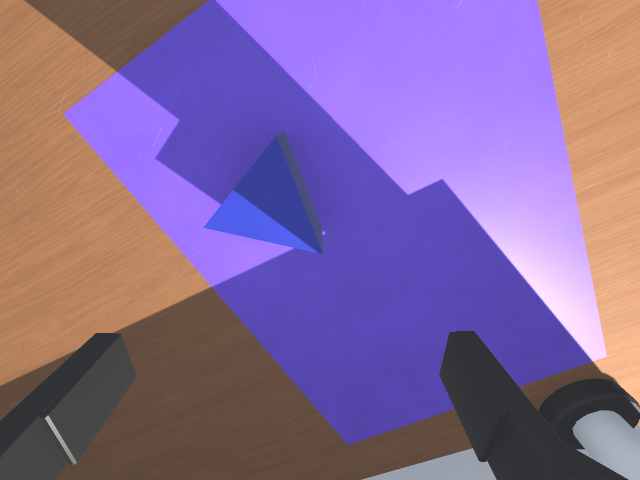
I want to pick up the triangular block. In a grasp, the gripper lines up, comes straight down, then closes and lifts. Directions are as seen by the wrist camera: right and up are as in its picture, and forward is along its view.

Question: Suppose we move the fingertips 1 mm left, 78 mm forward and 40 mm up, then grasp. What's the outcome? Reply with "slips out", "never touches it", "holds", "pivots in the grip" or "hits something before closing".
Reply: never touches it
